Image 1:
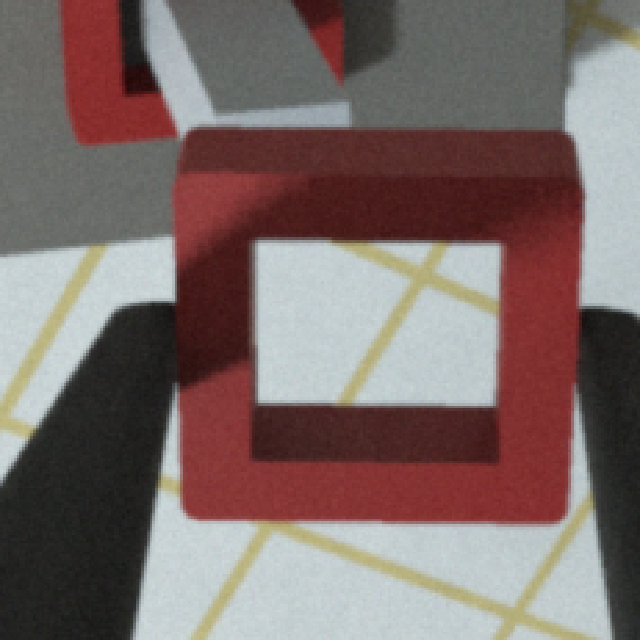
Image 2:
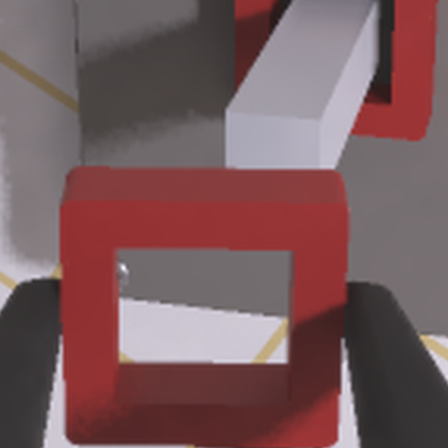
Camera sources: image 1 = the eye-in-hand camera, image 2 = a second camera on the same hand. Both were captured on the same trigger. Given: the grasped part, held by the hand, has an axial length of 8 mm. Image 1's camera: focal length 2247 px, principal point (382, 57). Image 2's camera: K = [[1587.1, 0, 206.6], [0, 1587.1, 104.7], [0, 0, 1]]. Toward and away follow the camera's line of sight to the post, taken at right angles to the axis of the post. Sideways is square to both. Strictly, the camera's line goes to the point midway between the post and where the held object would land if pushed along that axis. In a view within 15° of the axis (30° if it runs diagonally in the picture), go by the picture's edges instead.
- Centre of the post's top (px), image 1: (284, 170)
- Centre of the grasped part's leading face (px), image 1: (377, 299)
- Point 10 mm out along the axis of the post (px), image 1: (308, 218)
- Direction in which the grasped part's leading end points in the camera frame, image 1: [0.00, -0.38, 0.92]
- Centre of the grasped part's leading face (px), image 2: (203, 289)
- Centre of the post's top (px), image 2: (272, 160)
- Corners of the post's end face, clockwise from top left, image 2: (225, 111), (320, 120), (318, 207), (225, 198)
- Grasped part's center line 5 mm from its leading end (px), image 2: (203, 312)
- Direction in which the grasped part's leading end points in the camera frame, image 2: [0.00, -0.38, 0.92]
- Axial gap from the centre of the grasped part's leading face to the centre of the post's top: 29.3 mm
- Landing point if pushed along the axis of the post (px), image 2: (261, 174)
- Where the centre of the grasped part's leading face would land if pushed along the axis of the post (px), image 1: (299, 146)

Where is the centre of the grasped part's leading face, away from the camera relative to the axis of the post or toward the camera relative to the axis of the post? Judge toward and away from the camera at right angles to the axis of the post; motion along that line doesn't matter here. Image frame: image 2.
Away

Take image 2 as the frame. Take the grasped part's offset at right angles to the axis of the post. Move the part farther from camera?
No

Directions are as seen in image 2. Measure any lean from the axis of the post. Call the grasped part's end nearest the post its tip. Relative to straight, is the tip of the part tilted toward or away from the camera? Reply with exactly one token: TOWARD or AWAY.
AWAY

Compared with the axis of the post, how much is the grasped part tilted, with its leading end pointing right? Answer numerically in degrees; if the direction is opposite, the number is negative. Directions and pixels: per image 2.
-12
